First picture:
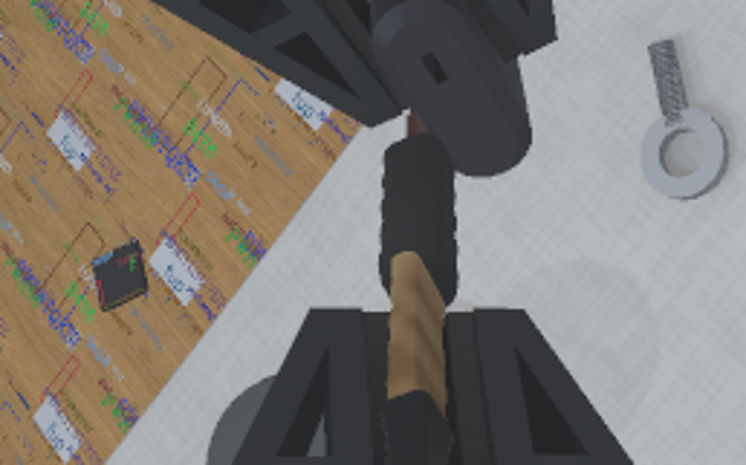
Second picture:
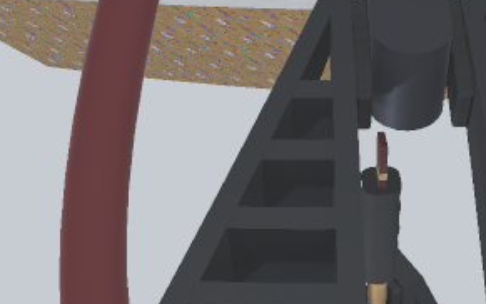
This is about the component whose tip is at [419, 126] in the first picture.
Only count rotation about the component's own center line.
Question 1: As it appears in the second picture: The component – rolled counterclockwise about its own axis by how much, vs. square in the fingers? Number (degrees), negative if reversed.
-28
